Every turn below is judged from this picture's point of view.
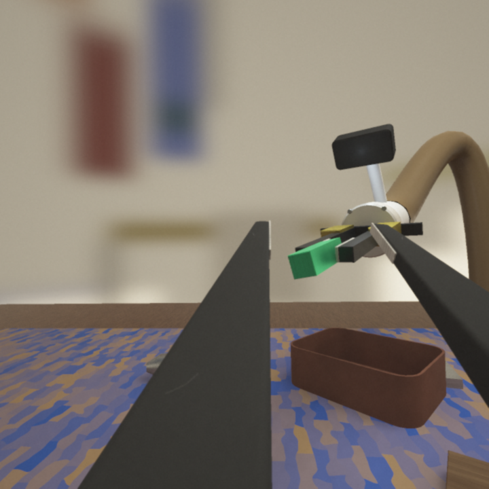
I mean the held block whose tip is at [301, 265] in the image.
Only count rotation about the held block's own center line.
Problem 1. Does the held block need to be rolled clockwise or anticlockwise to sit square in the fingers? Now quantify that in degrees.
clockwise, 11 degrees

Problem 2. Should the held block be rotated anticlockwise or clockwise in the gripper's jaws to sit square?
clockwise
